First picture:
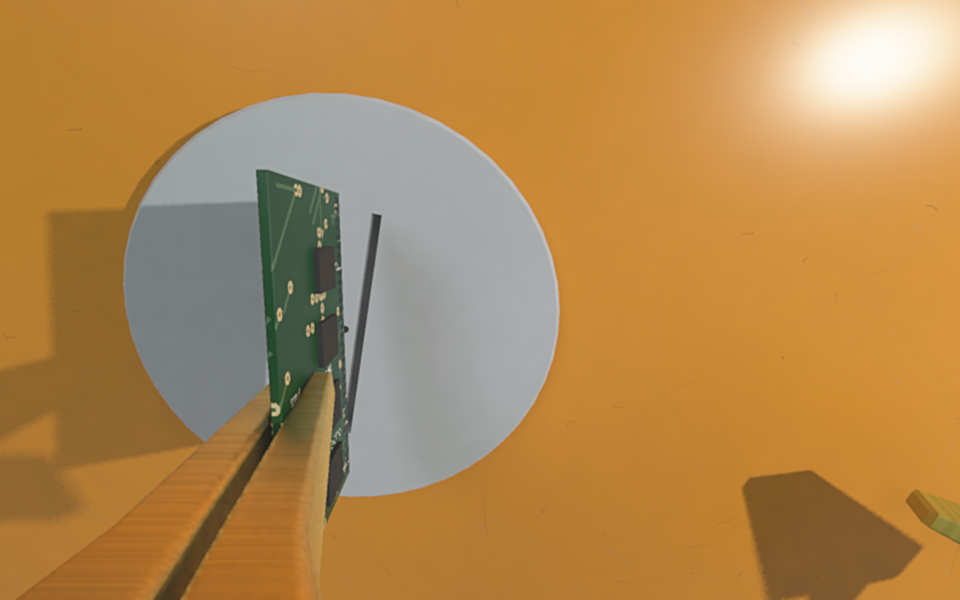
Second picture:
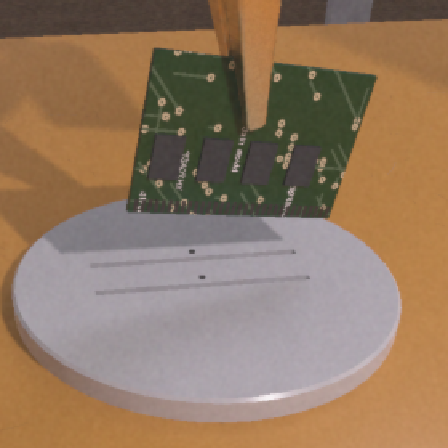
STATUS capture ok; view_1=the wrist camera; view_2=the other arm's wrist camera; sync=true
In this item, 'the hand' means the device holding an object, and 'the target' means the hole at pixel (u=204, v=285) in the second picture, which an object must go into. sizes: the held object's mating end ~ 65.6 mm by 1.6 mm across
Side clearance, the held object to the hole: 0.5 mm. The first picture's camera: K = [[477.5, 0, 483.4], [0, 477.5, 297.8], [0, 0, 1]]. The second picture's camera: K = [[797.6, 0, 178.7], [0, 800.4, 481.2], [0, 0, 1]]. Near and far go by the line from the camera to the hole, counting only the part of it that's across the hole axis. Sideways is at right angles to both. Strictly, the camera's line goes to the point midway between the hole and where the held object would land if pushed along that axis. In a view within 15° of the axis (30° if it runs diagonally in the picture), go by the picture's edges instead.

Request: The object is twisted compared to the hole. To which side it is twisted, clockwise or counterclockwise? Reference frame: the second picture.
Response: Counterclockwise
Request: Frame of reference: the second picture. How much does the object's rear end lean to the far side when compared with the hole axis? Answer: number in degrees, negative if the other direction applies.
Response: 4.2
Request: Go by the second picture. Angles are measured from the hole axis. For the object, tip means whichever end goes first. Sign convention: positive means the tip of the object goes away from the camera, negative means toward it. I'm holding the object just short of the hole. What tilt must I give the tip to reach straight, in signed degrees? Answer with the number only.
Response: 4.2
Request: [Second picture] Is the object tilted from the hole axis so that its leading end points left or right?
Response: Left
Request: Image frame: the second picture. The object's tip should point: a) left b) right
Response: b
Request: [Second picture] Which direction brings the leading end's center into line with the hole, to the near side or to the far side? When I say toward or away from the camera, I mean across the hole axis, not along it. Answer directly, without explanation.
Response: Near side
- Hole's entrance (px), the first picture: (360, 331)
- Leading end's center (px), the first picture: (341, 337)
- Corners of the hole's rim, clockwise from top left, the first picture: (371, 213), (381, 215), (350, 432), (341, 431)
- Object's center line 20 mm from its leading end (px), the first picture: (316, 360)
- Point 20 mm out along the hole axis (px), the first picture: (343, 363)
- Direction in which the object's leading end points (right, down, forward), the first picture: [-0.06, -0.14, 0.99]
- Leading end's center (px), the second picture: (232, 214)
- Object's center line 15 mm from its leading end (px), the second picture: (246, 163)
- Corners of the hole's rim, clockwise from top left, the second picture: (96, 290), (307, 274), (310, 279), (97, 295)
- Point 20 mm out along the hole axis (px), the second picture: (208, 223)
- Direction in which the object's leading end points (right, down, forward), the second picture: [-0.20, 0.74, 0.65]
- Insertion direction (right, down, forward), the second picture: [-0.03, 0.71, 0.70]
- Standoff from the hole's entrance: 22 mm
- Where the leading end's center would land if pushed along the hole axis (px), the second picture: (227, 281)
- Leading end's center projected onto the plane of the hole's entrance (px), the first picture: (359, 306)
